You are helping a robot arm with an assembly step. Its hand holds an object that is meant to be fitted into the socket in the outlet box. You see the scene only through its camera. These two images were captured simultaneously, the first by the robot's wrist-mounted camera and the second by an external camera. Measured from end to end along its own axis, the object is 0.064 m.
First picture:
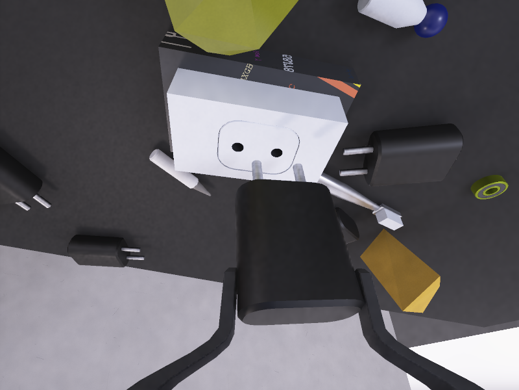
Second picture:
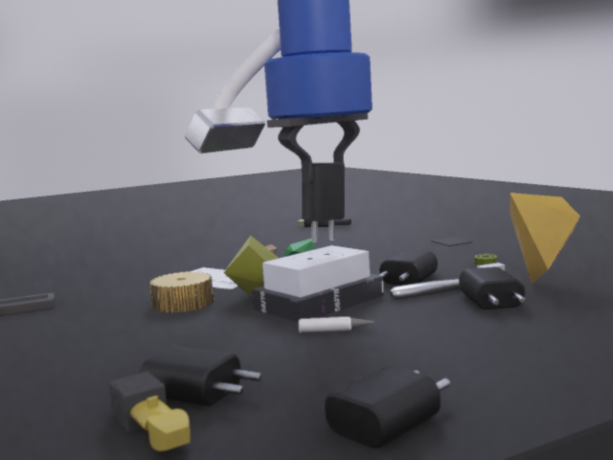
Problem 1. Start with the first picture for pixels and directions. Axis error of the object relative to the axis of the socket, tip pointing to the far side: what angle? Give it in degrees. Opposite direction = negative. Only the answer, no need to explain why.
-1

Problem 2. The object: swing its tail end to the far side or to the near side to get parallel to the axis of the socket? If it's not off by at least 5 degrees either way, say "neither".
neither

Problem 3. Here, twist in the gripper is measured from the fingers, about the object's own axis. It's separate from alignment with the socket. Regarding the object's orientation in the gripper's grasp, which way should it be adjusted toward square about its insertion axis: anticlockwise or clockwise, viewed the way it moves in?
Anticlockwise

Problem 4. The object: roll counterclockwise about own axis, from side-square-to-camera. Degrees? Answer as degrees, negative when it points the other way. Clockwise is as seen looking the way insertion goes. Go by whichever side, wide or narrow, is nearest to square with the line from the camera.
-20

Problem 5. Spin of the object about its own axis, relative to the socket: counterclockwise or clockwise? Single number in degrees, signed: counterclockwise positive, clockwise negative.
0

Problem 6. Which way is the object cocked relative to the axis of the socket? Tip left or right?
Left

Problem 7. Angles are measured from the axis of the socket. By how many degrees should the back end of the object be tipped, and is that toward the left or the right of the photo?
5°, toward the left.

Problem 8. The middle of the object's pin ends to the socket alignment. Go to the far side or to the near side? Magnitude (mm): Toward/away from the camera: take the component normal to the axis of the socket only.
1 mm to the far side

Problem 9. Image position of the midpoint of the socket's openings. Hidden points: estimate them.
(257, 150)

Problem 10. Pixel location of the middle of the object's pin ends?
(277, 164)

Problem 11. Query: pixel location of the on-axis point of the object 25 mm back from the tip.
(284, 209)

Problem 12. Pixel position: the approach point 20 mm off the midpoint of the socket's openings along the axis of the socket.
(256, 181)

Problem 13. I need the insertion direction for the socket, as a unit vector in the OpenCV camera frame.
[0.01, -0.78, 0.63]

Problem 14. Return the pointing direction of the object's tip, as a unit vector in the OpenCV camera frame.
[-0.08, -0.78, 0.61]

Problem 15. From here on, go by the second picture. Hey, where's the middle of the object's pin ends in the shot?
(323, 241)

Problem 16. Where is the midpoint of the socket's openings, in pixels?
(318, 256)

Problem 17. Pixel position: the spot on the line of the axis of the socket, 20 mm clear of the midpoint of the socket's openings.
(317, 232)

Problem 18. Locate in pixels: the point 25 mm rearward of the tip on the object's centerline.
(323, 210)

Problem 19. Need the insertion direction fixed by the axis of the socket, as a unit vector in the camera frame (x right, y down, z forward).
[0.06, 0.98, 0.17]

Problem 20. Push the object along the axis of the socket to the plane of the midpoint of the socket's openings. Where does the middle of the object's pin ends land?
(324, 254)

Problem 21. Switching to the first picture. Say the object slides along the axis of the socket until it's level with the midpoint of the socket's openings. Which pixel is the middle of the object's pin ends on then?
(276, 148)

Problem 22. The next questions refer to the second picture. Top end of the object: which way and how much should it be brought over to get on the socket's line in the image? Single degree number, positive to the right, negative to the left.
-4°

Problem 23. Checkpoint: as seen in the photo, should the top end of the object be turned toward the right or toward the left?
left
